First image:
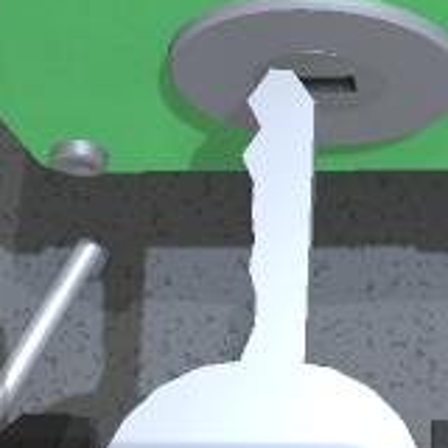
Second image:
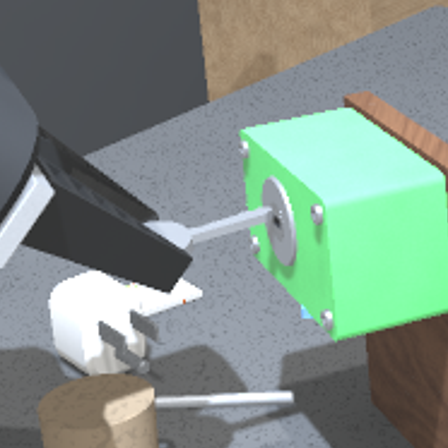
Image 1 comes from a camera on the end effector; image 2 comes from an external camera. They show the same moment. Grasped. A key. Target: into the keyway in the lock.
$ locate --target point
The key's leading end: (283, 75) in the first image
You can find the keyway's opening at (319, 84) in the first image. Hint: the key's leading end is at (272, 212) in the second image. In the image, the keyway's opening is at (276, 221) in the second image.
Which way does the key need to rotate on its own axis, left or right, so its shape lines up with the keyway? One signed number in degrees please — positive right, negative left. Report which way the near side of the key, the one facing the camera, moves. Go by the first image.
-2
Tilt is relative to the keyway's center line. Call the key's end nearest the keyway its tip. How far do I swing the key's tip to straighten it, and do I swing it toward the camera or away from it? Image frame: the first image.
4°, away from the camera
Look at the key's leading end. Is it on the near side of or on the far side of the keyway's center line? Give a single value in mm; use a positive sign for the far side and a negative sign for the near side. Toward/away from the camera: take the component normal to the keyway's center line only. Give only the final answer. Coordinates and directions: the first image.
-2
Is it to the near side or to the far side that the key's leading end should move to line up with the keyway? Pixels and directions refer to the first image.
Far side
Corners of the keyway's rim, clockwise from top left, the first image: (280, 76), (353, 75), (357, 91), (286, 92)
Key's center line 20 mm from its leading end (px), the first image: (273, 291)
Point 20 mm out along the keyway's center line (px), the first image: (311, 292)
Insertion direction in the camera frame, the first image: [0.01, -0.96, 0.28]
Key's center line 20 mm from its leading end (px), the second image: (209, 230)
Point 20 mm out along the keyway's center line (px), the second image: (213, 236)
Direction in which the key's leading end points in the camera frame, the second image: [0.92, -0.22, 0.32]
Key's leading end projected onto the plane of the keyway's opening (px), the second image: (272, 211)
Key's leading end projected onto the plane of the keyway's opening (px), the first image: (283, 73)
